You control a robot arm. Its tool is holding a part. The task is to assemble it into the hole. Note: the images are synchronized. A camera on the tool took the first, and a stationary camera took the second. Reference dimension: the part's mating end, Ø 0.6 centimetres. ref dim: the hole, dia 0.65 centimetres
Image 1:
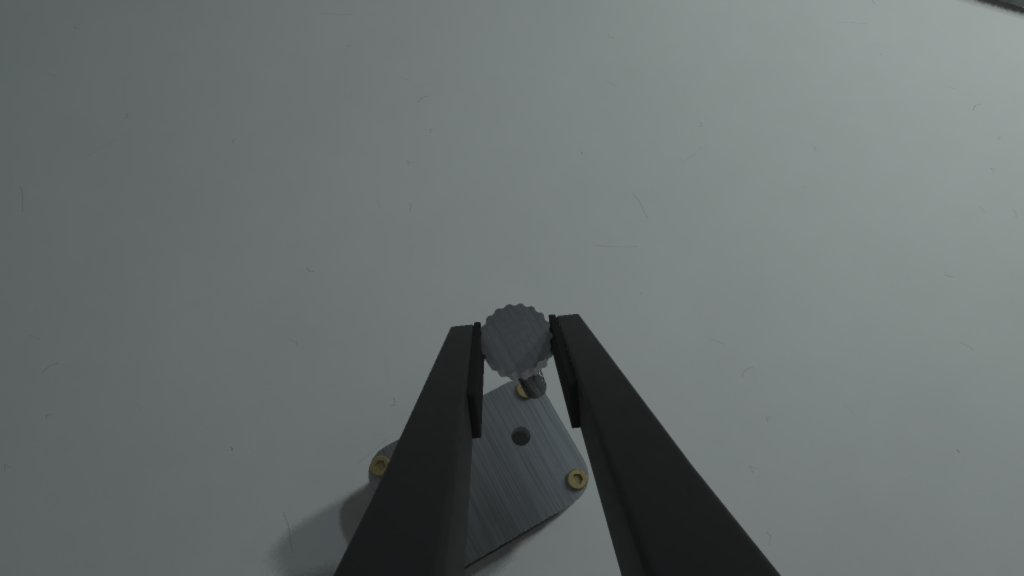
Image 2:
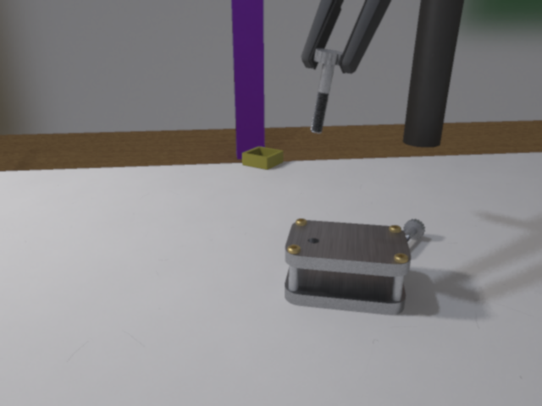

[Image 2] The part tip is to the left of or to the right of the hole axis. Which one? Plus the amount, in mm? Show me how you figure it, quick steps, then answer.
Tip at [316, 131], hole at [313, 240]
Gap along the axis ≈ 61.3 mm
Pushed straight in, it lands at [312, 239]
Its miss has a component of 1.7 px to the left
Scale that way ≈ 1.81 px/mm
Offset = 1.7 / 1.81 = 0.9 mm
So: Left, 0.9 mm
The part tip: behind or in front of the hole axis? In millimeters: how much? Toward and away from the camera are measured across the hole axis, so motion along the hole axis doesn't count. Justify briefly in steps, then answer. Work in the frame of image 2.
Tip at [316, 131], hole at [313, 240]
Gap along the axis ≈ 61.3 mm
Pushed straight in, it lands at [312, 239]
Its miss has a component of 0.9 px away from the viewer
Scale that way ≈ 0.83 px/mm
Offset = 0.9 / 0.83 = 1.1 mm
So: Behind, 1.1 mm
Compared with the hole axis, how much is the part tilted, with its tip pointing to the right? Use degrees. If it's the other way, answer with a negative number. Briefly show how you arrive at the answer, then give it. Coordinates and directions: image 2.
Tip at [316, 131]
30 mm back along its center line: [327, 70]
If it were straight, that would be at [318, 69]
The difference has a component of 9.1 px to the right
At about 2.12 px/mm, that's 9.1 / 2.12 = 4.3 mm
Its upper end leans asin(4.3 / 30) = 8° that way, so its tip points to the left
So: -8
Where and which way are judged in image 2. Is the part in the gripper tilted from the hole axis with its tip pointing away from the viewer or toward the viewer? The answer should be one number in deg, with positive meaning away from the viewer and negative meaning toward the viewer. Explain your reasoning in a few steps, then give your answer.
If it were straight, the part would be seen about 77° from end-on
It's seen about 73° from end-on
Its upper end leans 77 - 73 = 4° toward the viewer, so its tip points away from the viewer
So: 4
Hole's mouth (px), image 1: [520, 436]
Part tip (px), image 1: [535, 387]
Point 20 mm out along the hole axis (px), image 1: [523, 422]
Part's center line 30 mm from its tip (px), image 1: [520, 351]
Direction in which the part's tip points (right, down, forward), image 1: [0.13, 0.40, 0.91]
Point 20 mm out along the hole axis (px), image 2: [315, 207]
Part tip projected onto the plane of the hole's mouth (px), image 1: [524, 437]
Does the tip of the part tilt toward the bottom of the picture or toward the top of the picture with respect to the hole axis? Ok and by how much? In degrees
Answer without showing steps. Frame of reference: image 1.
Up, 1 degree
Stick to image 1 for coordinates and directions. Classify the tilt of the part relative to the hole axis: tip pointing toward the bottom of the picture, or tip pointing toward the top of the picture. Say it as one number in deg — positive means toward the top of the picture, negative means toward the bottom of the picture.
1
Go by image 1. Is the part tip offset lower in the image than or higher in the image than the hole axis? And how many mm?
Lower, 0.4 mm
